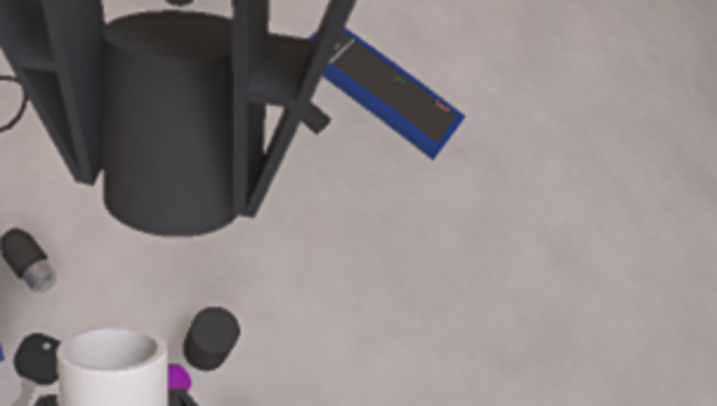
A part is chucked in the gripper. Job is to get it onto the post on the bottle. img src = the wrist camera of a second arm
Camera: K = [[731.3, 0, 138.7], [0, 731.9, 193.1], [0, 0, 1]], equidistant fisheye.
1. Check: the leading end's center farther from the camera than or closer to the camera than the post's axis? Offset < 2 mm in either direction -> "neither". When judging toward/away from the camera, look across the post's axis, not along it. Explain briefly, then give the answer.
Leading end at (173, 199), post at (112, 347)
Gap along the axis ≈ 23.7 mm
Pushed straight on, it lands at (173, 321)
Its miss has a component of 24.9 px farther from the camera
Scale that way ≈ 2.27 px/mm
Offset = 24.9 / 2.27 = 11.0 mm
Answer: Farther
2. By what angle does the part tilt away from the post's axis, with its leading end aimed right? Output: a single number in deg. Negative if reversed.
-2
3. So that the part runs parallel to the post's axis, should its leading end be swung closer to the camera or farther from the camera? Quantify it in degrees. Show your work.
If it were straight, the part would be seen about 76° from end-on
It's seen about 59° from end-on
Its back end leans 76 - 59 = 17° closer to the camera, so its leading end points farther from the camera
Answer: Closer, 17°
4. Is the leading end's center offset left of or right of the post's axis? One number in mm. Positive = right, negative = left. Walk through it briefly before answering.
Leading end at (173, 199), post at (112, 347)
Gap along the axis ≈ 23.7 mm
Pushed straight on, it lands at (173, 321)
Its miss has a component of 61.4 px right
Scale that way ≈ 5.53 px/mm
Offset = 61.4 / 5.53 = 11.1 mm
Answer: 11.1
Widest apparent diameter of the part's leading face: 140 px
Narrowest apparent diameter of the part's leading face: 72 px
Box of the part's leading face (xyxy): [103, 165, 242, 238]
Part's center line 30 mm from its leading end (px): (180, 38)
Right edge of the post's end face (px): (167, 346)
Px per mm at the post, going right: 5.7
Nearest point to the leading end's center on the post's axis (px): (108, 216)
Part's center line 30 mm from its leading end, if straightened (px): (171, 29)
